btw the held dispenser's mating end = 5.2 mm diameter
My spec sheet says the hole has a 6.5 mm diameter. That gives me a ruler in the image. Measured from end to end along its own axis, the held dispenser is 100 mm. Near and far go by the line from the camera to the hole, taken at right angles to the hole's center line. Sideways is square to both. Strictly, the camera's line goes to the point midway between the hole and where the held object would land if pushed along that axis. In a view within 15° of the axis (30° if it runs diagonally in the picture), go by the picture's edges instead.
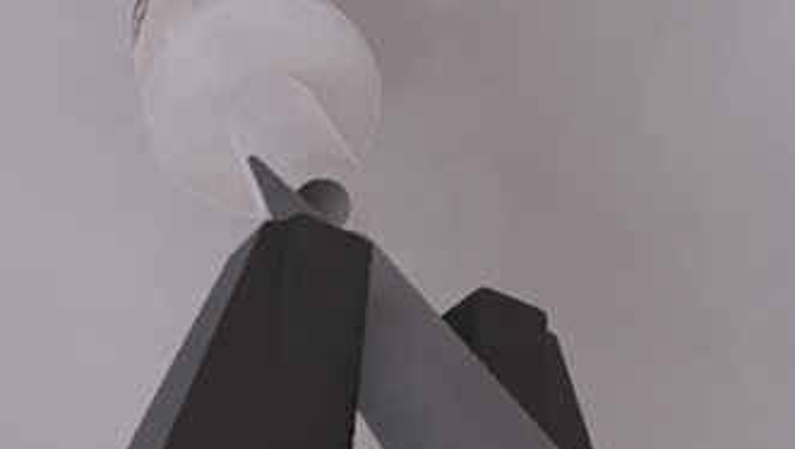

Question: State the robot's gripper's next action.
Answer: Swing the held dispenser's rear end 4 degrees left, pivoting on its tip. Move the held dispenser 3.9 mm right and 8.9 mm away from the camera. Then slide it straight in.

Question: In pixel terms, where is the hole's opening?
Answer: (320, 208)

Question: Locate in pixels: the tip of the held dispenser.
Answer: (252, 160)

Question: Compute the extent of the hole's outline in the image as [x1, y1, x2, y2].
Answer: [289, 178, 351, 237]

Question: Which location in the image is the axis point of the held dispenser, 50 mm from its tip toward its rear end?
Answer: (425, 396)

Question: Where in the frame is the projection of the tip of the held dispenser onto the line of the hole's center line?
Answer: (325, 217)

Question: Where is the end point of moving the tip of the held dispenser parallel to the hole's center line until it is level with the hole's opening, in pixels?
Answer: (249, 151)
